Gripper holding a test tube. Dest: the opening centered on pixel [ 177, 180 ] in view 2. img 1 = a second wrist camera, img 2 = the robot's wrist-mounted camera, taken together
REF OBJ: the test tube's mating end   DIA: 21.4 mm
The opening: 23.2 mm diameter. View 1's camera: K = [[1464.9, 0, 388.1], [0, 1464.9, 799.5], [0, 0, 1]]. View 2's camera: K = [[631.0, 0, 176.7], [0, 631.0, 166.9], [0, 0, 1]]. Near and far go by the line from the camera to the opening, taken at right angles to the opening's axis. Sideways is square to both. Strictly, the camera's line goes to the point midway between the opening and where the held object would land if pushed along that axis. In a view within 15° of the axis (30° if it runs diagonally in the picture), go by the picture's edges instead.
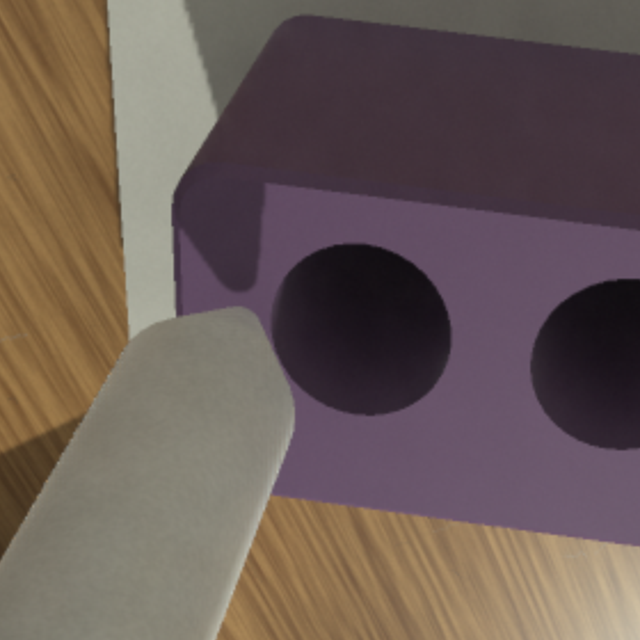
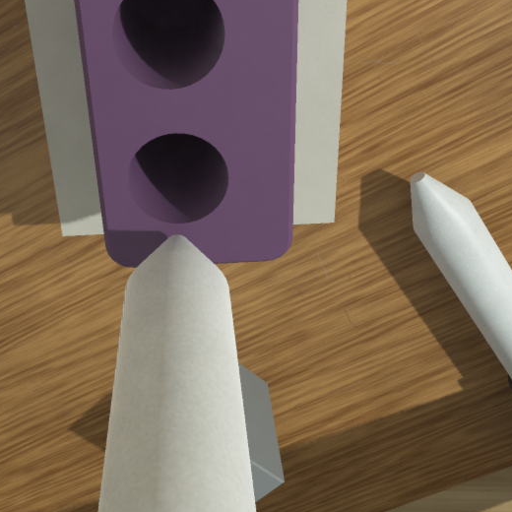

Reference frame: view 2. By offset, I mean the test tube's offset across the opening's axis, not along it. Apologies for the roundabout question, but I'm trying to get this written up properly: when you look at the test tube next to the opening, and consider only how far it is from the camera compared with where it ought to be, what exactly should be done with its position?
Move it closer to the camera
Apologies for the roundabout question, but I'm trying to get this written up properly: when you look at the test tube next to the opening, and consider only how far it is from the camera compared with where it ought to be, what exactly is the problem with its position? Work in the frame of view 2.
It's too far from the camera
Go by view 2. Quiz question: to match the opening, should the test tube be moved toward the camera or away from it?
Toward it
